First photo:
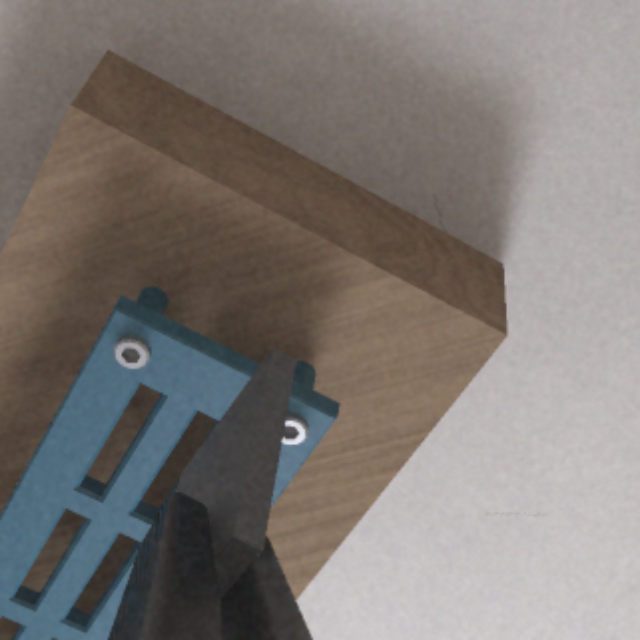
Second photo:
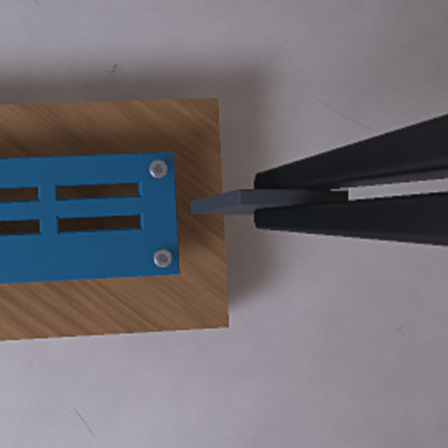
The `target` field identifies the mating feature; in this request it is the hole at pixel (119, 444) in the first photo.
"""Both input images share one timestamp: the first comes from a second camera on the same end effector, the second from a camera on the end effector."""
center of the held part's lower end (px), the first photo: (237, 417)
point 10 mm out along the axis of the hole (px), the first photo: (104, 484)
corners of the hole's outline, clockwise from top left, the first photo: (139, 385), (163, 396), (100, 499), (77, 488)
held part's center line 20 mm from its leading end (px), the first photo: (213, 517)
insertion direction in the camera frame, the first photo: [0.08, -0.54, 0.84]
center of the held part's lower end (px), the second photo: (234, 208)
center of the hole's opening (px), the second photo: (99, 190)
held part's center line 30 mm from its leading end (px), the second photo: (283, 199)
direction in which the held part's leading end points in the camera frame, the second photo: [-0.11, 0.00, 0.99]
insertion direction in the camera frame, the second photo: [-0.07, 0.00, 1.00]
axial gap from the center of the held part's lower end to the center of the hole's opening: 24 mm
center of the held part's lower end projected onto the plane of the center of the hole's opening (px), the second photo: (209, 213)
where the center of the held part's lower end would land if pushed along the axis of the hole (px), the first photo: (261, 319)
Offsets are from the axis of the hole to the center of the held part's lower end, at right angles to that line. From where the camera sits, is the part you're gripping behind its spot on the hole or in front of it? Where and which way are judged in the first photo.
In front
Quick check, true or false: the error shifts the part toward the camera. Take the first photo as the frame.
True
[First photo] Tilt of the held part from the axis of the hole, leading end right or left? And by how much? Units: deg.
0°
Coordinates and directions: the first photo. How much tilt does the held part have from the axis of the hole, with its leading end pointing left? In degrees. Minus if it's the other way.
0
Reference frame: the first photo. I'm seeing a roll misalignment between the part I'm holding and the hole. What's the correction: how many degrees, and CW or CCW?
3° CCW
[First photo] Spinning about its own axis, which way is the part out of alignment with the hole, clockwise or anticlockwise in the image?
It's out clockwise.
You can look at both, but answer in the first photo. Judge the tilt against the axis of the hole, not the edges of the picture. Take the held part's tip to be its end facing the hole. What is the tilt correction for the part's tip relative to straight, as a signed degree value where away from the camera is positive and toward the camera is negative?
-2°
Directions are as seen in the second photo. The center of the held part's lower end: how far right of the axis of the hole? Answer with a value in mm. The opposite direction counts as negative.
35
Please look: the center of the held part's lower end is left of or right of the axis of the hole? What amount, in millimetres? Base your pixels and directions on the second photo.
right, 35 mm
